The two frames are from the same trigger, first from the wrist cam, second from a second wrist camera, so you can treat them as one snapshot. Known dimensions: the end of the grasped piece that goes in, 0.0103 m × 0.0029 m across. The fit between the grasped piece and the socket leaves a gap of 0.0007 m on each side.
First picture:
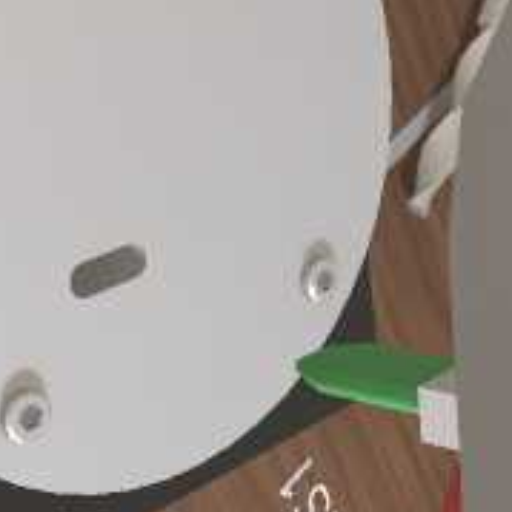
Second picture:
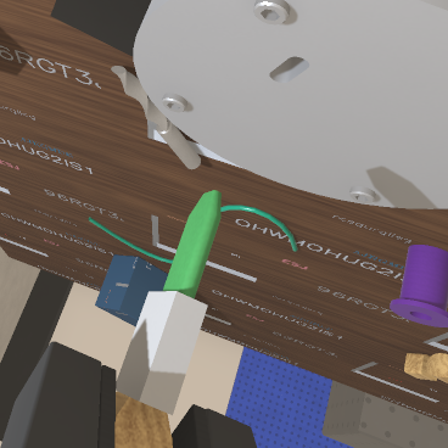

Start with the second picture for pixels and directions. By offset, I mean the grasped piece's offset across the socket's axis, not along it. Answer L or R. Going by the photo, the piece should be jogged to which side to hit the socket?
R
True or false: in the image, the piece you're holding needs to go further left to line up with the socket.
False
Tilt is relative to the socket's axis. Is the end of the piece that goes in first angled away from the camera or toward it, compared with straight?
toward
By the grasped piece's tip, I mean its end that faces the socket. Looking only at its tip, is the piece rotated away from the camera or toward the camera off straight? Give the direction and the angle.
Toward the camera, 3°
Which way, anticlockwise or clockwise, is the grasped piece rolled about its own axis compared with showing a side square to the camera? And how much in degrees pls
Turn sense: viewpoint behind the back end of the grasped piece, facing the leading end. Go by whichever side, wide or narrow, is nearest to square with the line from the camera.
20 degrees clockwise
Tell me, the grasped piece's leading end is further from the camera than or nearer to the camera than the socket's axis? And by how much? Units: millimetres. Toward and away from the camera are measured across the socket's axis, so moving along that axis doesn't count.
0.0 mm
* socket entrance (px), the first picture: (108, 270)
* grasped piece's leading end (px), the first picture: (312, 359)
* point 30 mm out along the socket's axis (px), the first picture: (290, 312)
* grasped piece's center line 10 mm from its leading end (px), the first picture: (384, 375)
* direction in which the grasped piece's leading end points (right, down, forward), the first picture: [-0.78, -0.16, 0.61]
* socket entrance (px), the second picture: (288, 70)
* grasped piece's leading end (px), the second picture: (212, 193)
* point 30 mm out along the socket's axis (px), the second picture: (248, 205)
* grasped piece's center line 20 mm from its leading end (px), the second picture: (176, 300)
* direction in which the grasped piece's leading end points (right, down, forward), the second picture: [0.36, -0.85, 0.39]
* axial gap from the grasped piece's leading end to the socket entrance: 30.0 mm
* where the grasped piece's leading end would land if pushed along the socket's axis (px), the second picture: (255, 60)
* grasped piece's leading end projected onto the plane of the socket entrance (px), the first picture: (132, 314)
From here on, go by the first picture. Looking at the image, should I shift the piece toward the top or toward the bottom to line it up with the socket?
Shift it toward the top of the image.
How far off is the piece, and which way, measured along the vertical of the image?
4.4 mm toward the bottom
